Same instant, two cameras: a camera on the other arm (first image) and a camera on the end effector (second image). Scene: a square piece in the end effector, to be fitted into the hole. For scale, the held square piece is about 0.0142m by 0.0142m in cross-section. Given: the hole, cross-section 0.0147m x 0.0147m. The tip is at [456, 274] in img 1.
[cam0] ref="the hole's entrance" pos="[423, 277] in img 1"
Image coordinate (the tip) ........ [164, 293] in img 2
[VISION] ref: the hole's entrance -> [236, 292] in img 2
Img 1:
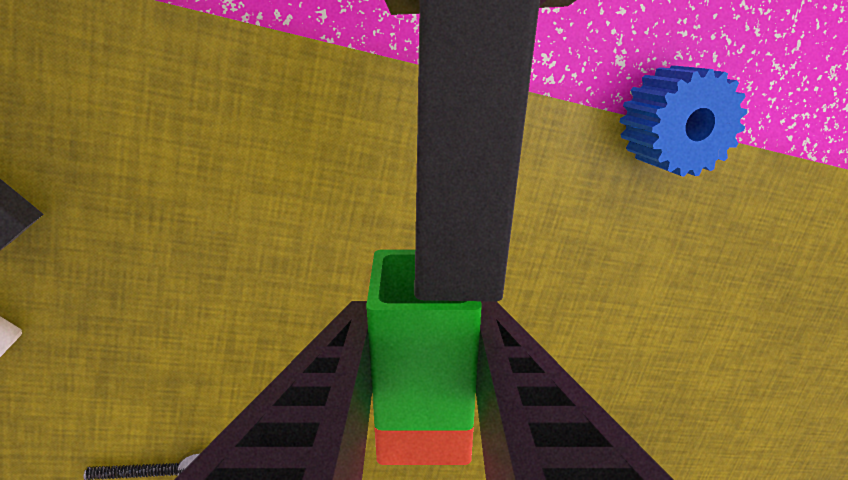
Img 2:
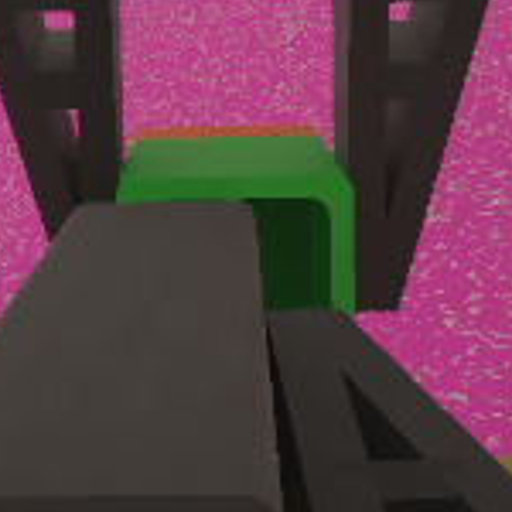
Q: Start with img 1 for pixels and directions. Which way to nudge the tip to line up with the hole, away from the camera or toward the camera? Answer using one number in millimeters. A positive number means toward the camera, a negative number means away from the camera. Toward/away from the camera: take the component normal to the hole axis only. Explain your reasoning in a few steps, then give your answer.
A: Tip at [456, 274], hole at [423, 277]
Gap along the axis ≈ 0.7 mm
Pushed straight in, it lands at [456, 278]
Its miss has a component of 0.1 px toward the camera
Scale that way ≈ 3.32 px/mm
Offset = 0.1 / 3.32 = 0.0 mm
Answer: 0.0

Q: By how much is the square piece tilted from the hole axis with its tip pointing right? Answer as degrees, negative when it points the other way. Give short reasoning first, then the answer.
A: Tip at [456, 274]
30 mm back along its center line: [468, 100]
If it were straight, that would be at [463, 98]
The difference has a component of 5.1 px right
At about 7.12 px/mm, that's 5.1 / 7.12 = 0.7 mm
Its rear end leans asin(0.7 / 30) = 1° that way, so its tip points left
Answer: -1

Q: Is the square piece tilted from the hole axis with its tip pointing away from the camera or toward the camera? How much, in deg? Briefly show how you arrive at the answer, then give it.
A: If it were straight, the square piece would be seen about 56° from end-on
It's seen about 54° from end-on
Its rear end leans 56 - 54 = 2° toward the camera, so its tip points away from the camera
Answer: Away, 2°

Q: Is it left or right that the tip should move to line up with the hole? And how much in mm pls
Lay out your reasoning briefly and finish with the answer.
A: Tip at [456, 274], hole at [423, 277]
Gap along the axis ≈ 0.7 mm
Pushed straight in, it lands at [456, 278]
Its miss has a component of 32.9 px right
Scale that way ≈ 5.89 px/mm
Offset = 32.9 / 5.89 = 5.6 mm
Answer: Left, 5.6 mm
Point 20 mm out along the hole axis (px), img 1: [423, 167]
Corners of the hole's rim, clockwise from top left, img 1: [383, 254], [464, 254], [470, 303], [377, 303]
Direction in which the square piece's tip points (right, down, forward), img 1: [-0.02, 0.84, 0.53]
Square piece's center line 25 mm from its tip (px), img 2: [150, 355]
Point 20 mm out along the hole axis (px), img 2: [244, 350]
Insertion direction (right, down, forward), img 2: [0.04, -0.11, 0.99]
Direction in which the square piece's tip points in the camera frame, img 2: [0.06, -0.08, 1.00]
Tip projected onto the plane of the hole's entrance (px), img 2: [164, 291]

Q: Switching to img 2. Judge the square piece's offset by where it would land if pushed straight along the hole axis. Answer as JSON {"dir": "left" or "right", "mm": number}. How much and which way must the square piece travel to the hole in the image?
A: {"dir": "right", "mm": 5.6}
